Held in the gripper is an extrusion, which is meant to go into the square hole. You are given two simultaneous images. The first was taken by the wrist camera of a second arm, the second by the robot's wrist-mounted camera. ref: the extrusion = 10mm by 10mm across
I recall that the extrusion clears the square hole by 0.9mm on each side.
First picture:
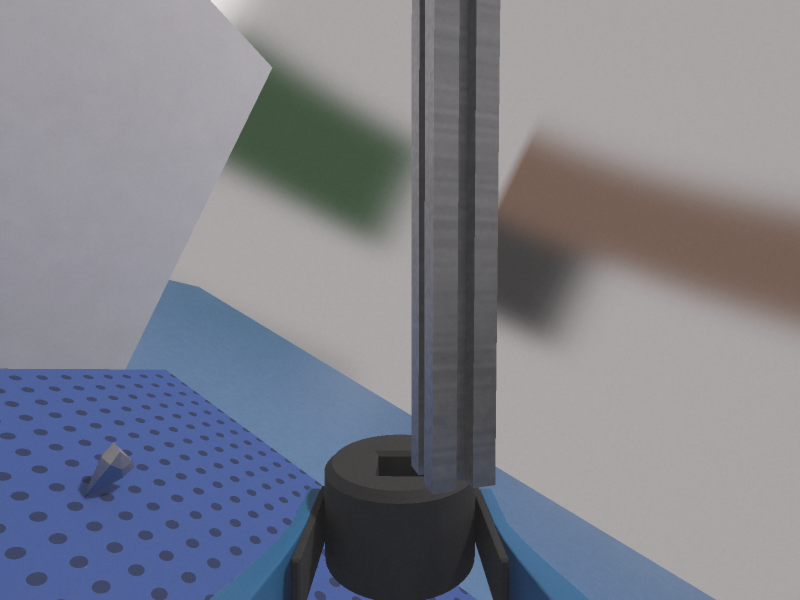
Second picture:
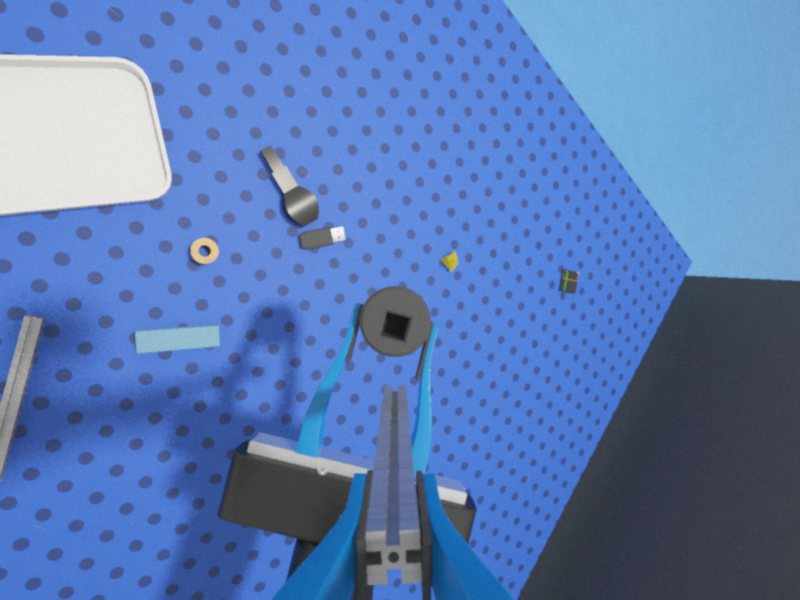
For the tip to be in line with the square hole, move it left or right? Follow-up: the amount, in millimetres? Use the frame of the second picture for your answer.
0.0 mm
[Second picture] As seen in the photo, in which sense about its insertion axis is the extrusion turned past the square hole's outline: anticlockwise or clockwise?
anticlockwise
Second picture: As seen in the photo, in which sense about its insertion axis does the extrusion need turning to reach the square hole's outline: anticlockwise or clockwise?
clockwise
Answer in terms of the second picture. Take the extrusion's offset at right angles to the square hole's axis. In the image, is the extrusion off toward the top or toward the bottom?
Bottom
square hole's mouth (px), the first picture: [402, 462]
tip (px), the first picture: [451, 474]
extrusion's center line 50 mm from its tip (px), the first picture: [452, 153]
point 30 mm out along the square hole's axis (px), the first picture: [402, 331]
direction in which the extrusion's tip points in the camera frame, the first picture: [0.00, 1.00, 0.05]
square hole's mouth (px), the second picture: [395, 326]
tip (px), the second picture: [395, 395]
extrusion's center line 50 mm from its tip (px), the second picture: [395, 432]
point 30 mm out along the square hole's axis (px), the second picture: [395, 333]
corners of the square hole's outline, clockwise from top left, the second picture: [386, 311], [410, 318], [404, 342], [380, 335]
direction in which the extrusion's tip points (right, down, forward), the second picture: [-0.01, -0.03, 1.00]
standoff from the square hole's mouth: 10.7 mm
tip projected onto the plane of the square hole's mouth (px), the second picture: [395, 390]
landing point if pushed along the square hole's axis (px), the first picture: [450, 541]
